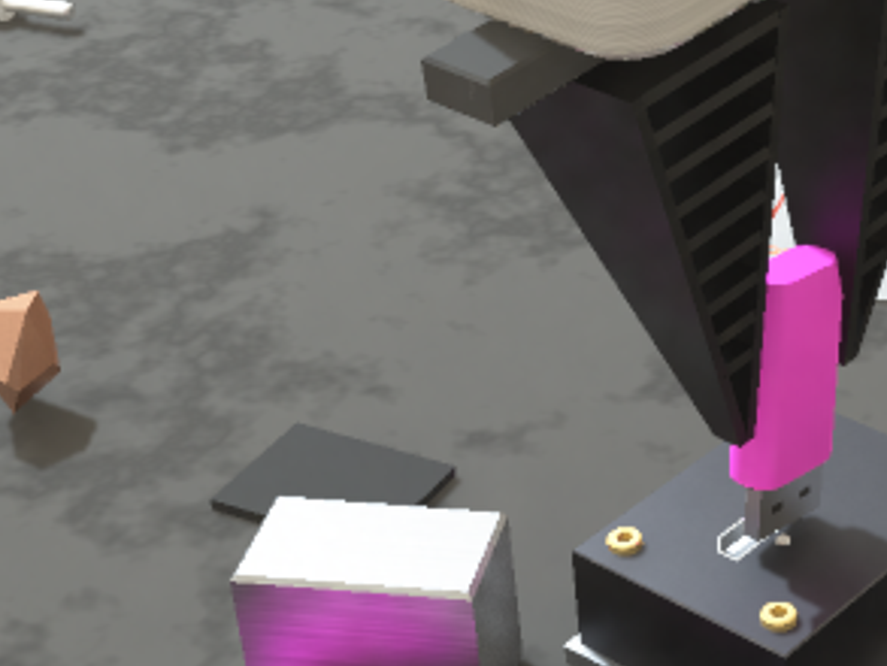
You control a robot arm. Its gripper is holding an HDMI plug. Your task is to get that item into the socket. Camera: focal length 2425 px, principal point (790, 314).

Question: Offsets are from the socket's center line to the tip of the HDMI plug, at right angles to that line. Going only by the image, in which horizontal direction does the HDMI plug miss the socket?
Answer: Rightward
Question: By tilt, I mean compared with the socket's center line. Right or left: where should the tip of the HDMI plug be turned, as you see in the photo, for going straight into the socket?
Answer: right
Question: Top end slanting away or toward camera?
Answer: away
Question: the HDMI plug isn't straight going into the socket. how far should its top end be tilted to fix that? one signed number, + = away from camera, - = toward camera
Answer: -6°
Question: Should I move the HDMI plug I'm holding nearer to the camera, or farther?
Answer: I should move it farther.
